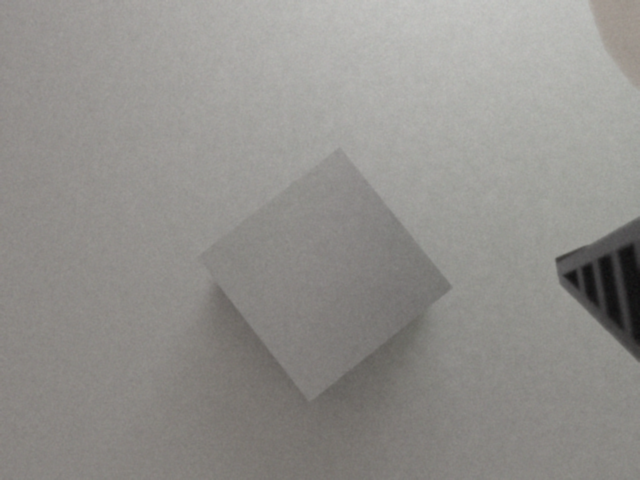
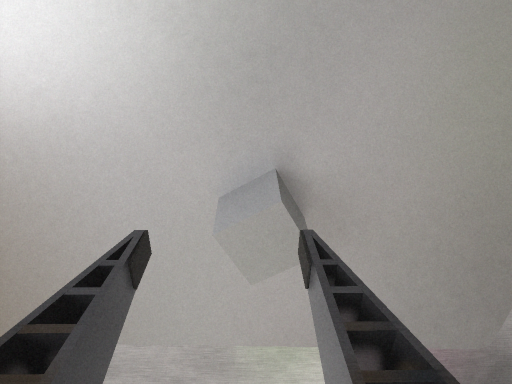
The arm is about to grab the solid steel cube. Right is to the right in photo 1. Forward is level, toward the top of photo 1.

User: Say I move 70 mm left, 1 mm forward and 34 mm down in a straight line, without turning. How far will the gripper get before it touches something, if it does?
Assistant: All the way
